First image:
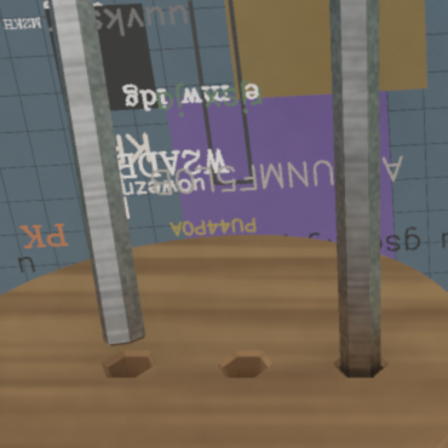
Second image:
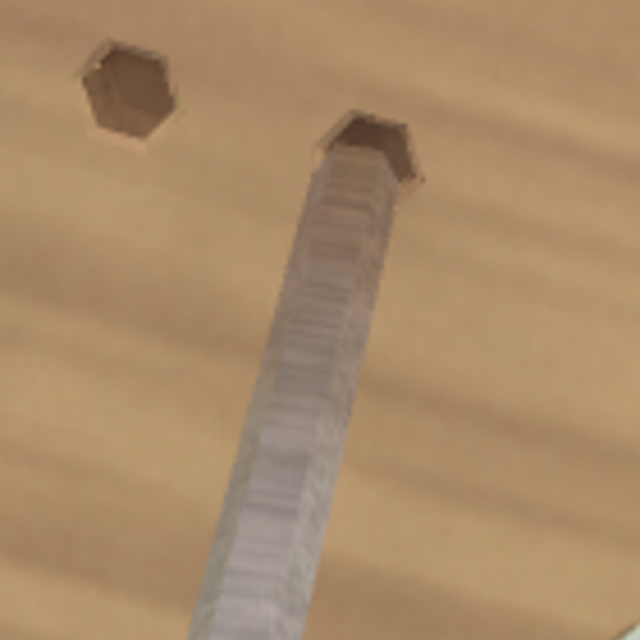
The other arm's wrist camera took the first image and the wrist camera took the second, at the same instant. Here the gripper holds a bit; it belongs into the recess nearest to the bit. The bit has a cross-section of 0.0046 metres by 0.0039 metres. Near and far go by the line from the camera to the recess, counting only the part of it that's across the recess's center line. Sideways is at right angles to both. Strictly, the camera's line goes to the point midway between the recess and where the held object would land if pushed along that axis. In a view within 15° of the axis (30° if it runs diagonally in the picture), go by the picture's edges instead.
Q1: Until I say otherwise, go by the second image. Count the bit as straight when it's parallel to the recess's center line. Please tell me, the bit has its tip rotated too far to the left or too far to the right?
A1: Too far to the left.
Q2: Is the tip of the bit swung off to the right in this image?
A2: No.
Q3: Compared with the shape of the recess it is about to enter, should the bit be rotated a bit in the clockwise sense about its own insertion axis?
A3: Yes
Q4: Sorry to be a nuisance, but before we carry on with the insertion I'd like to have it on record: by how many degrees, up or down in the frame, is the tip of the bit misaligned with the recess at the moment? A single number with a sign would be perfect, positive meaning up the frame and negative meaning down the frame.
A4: +17°
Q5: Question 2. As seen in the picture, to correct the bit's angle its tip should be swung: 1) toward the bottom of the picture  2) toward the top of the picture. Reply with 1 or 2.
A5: 1
